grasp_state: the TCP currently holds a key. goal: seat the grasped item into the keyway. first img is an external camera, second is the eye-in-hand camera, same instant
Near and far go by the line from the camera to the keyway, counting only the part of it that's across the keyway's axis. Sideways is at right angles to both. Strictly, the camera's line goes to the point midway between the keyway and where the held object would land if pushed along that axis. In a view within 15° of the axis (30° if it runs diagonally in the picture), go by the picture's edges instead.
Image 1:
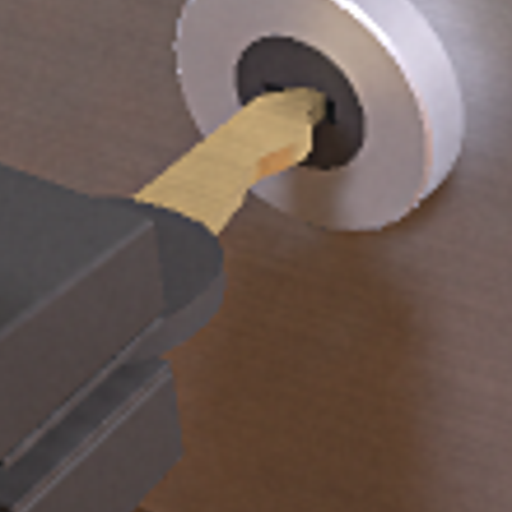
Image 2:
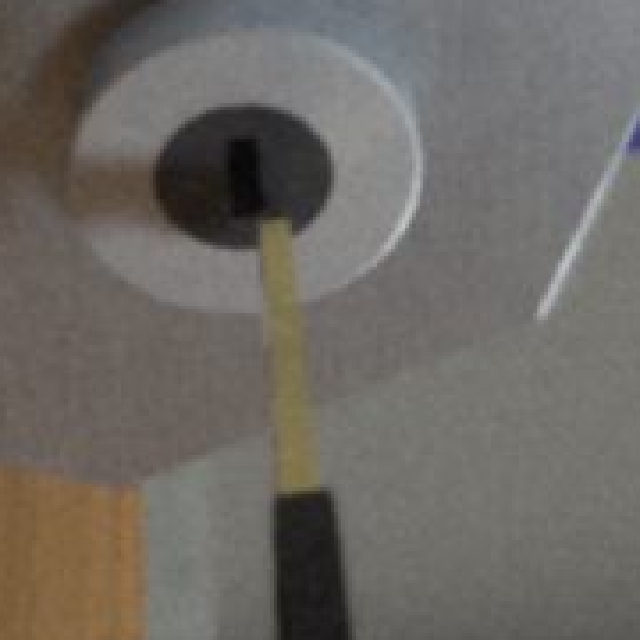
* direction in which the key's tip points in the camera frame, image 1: [0.41, -0.42, 0.81]
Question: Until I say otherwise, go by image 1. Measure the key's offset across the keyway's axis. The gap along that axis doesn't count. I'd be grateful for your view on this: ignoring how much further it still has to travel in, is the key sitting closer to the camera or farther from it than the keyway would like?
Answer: closer
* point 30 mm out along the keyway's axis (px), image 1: (74, 298)
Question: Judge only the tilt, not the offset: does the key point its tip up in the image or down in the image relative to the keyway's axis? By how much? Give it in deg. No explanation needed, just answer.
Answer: down, 1 degree
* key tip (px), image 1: (313, 101)
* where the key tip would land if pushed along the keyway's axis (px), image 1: (324, 92)
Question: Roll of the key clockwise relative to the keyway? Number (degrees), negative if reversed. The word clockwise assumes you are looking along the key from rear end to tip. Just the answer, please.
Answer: 3
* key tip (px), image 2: (271, 221)
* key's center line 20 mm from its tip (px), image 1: (171, 218)
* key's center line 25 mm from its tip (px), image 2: (307, 618)
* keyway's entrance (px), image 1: (300, 102)
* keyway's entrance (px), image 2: (244, 178)
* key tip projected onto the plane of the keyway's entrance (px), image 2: (271, 204)
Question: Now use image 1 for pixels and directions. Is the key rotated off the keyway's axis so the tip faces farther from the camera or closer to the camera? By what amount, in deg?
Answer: farther, 4 degrees
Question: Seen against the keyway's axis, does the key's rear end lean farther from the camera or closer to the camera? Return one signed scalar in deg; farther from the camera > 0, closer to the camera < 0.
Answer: -4
